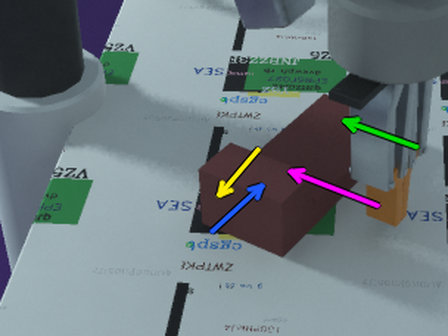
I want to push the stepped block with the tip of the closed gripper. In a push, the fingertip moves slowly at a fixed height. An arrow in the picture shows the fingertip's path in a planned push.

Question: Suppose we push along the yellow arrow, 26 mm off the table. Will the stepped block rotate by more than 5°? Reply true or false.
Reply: true
